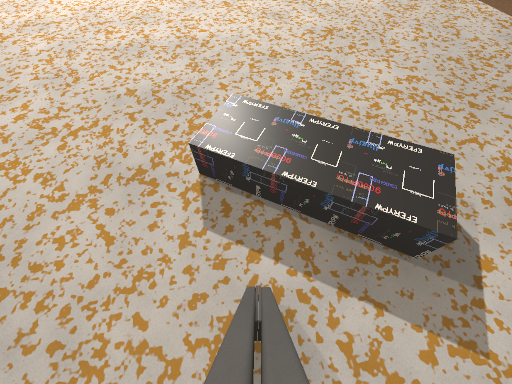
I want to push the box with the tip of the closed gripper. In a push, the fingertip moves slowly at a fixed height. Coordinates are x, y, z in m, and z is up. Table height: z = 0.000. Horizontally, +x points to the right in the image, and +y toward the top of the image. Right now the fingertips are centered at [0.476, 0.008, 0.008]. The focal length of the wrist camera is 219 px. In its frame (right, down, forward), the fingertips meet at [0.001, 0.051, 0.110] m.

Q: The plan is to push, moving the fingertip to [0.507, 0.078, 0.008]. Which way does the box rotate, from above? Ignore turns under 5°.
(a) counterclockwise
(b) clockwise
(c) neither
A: c
